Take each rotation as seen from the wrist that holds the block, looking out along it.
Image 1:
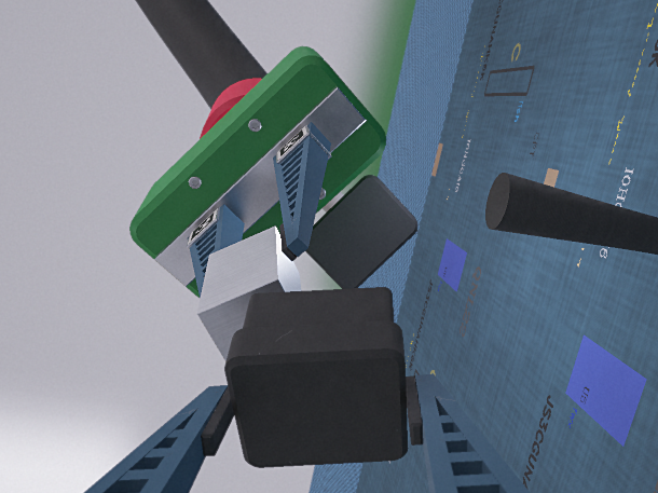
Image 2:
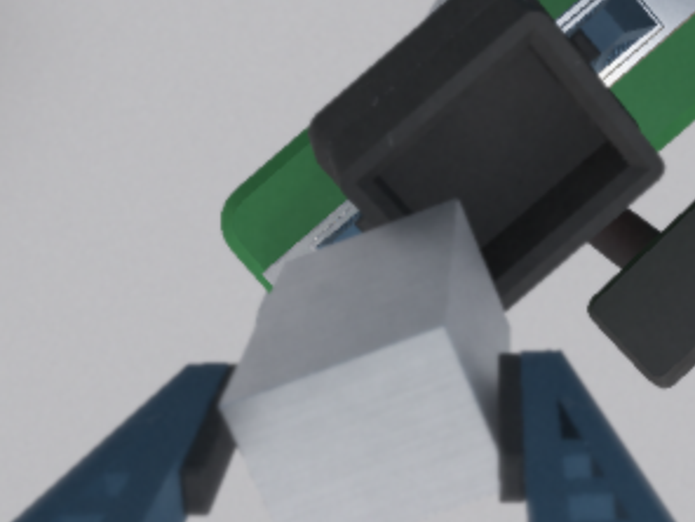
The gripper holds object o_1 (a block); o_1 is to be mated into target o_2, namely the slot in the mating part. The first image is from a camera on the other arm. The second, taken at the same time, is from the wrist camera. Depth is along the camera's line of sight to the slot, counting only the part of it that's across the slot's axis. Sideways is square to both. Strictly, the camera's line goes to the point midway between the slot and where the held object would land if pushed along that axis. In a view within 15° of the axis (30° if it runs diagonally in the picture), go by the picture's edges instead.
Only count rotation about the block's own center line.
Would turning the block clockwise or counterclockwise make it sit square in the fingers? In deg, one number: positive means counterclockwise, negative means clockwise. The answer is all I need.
-19.0
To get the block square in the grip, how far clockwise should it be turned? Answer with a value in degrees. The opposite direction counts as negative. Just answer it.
19.0
